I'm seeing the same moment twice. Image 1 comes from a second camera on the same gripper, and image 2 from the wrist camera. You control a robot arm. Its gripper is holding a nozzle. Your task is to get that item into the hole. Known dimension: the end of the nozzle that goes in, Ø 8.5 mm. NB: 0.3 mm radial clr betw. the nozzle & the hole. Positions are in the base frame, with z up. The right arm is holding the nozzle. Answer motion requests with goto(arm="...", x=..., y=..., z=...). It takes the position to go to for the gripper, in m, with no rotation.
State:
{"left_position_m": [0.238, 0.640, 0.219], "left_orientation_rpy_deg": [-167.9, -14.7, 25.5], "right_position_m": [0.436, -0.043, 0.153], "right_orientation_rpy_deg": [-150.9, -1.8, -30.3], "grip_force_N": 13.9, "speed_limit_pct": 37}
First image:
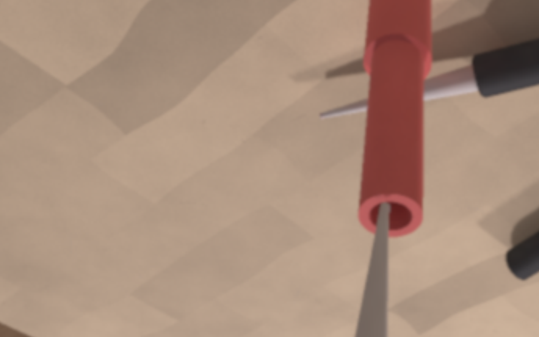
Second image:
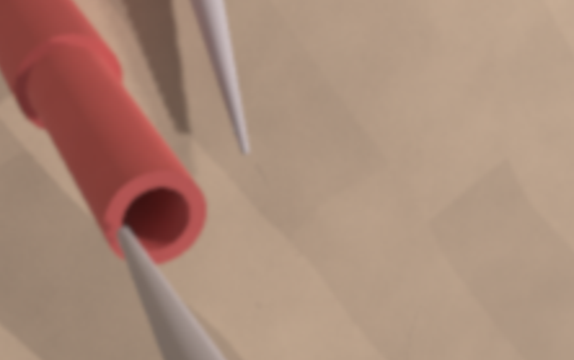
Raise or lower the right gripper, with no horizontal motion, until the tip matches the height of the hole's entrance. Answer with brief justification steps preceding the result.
Now at [0.436, -0.043, 0.153]
Move by [0.000, 0.000, -0.001]
x: 0.436 + 0.000 = 0.436
y: -0.043 + 0.000 = -0.043
z: 0.153 - 0.001 = 0.152
Final answer: goto(arm="right", x=0.436, y=-0.043, z=0.152)
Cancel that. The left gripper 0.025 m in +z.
goto(arm="left", x=0.238, y=0.640, z=0.244)
